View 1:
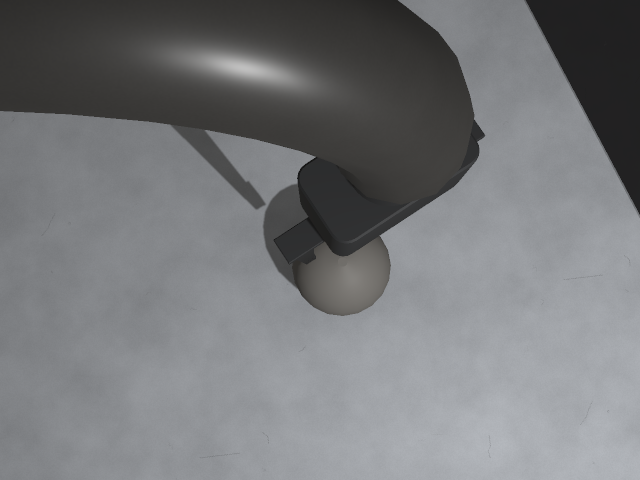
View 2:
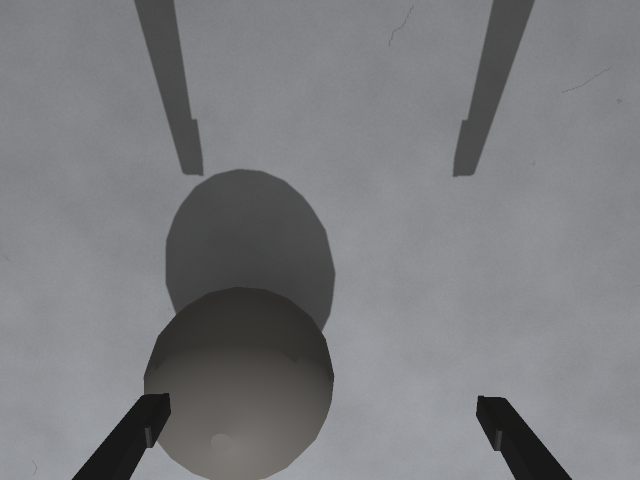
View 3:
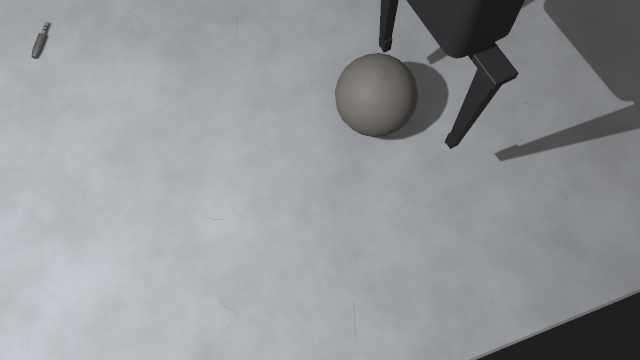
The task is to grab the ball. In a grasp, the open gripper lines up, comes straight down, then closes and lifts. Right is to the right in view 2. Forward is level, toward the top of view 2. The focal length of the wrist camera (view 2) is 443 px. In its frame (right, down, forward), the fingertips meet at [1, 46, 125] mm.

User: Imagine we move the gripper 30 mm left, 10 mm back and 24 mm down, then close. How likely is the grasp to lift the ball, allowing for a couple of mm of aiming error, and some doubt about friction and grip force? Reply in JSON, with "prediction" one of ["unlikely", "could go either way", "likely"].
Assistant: {"prediction": "could go either way"}

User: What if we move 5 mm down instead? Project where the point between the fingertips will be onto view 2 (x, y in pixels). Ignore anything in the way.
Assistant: [323, 393]

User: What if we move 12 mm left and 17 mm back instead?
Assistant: [280, 454]

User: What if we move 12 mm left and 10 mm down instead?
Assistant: [282, 384]

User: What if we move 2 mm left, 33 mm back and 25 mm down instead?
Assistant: [316, 442]
